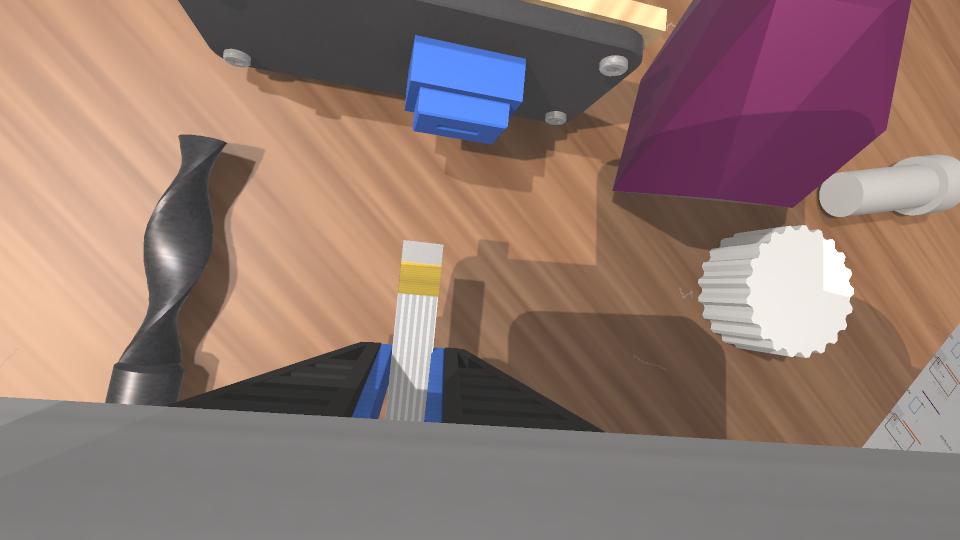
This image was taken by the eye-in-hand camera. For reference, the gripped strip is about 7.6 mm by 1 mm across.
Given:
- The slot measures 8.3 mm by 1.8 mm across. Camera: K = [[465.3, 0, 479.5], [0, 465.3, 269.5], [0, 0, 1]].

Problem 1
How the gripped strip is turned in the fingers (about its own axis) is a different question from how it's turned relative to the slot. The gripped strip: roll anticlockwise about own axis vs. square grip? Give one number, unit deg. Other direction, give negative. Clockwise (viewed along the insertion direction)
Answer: -9
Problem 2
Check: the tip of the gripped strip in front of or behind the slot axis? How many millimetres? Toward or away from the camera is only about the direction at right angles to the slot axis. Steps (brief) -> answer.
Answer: Leading end at x=423, y=242, slot at x=458, y=130
Gap along the axis ≈ 24.7 mm
Pushed straight in, it lands at x=435, y=116
Its miss has a component of 11.0 px toward the viewer
Scale that way ≈ 1.8 px/mm
Offset = 11.0 / 1.8 = 6.1 mm
Final answer: in front, 6.1 mm
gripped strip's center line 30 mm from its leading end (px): x=407, y=401
